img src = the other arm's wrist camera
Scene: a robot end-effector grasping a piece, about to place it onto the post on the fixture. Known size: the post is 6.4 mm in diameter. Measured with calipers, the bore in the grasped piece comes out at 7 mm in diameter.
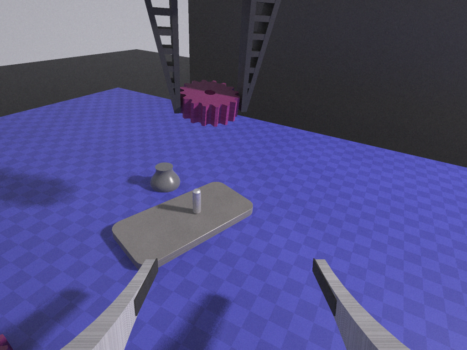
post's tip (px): (196, 189)
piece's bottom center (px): (208, 111)
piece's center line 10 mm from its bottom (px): (209, 97)
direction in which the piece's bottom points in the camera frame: [-0.12, 0.75, 0.65]
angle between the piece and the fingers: 10°
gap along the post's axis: 63.0 mm
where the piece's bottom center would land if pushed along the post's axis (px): (207, 189)
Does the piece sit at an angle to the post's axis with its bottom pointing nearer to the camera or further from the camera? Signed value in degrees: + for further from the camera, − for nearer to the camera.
10
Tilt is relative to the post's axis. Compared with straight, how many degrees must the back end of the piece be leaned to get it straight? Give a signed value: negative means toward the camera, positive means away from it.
+10°
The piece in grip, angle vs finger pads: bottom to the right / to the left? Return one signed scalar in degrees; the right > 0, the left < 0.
-1
